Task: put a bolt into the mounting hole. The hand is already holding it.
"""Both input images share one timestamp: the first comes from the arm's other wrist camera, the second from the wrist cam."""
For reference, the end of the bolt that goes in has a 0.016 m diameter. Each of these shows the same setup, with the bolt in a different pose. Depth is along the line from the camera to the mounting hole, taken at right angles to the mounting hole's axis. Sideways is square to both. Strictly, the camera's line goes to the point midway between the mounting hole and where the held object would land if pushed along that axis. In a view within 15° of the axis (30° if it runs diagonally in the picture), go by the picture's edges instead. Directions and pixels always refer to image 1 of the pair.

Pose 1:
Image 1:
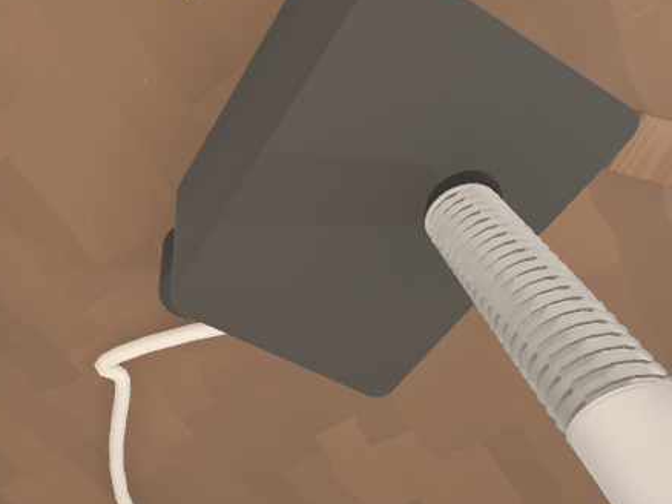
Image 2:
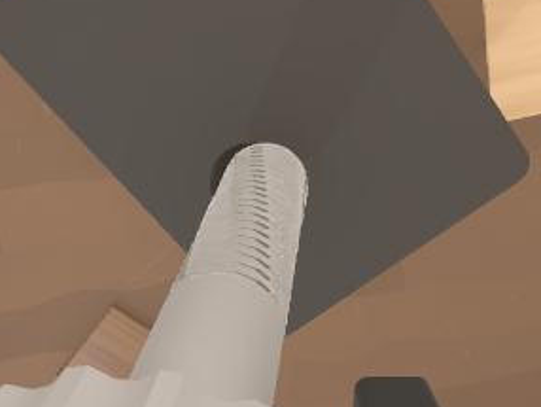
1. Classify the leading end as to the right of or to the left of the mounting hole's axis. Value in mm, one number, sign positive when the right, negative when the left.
-1.6

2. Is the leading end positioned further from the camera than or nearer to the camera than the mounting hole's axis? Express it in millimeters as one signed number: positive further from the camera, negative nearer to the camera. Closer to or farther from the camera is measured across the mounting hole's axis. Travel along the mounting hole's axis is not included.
-4.0

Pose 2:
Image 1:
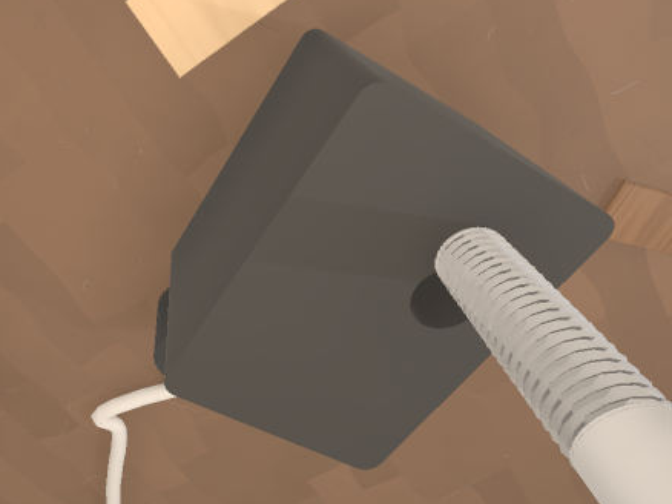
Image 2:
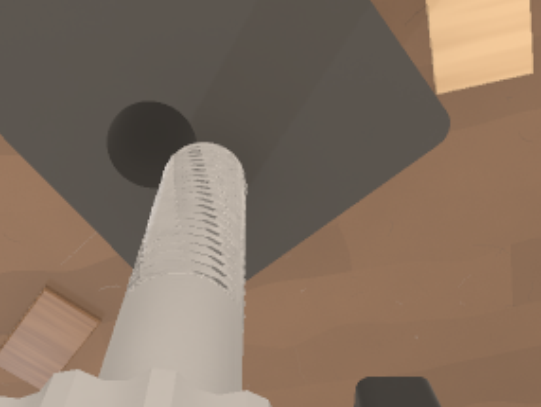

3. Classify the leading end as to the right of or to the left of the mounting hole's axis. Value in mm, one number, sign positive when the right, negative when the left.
9.4

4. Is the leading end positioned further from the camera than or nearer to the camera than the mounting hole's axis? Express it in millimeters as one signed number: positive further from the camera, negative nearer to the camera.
-7.2

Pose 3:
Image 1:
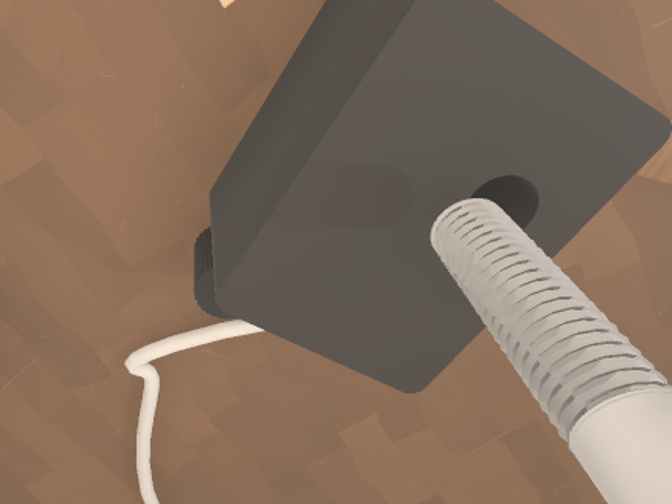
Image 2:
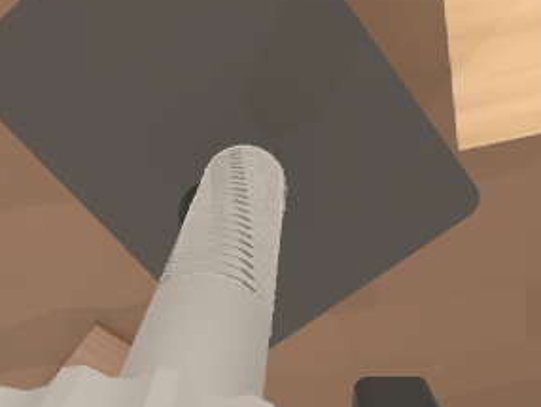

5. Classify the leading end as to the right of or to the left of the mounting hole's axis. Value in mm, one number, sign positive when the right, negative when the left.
-8.0

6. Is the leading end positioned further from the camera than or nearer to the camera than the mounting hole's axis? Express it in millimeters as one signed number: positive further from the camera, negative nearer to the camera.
-10.6
